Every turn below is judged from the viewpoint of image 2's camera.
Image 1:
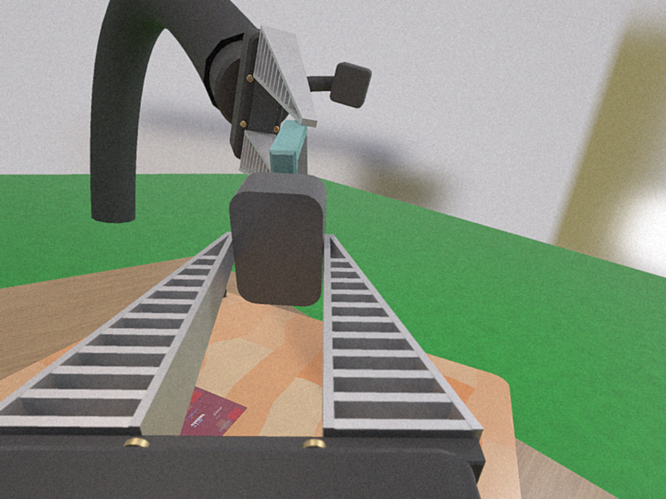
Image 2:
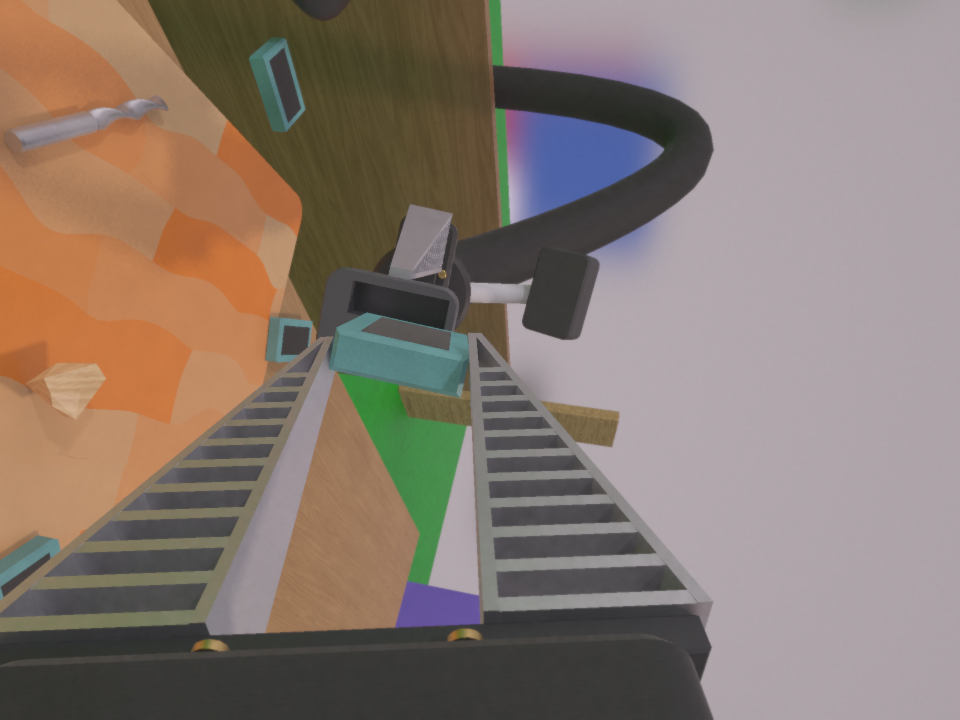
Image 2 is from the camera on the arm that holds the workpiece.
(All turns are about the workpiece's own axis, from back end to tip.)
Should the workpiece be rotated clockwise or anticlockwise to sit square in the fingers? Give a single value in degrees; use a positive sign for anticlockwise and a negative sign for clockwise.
14
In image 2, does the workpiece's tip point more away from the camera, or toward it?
Away
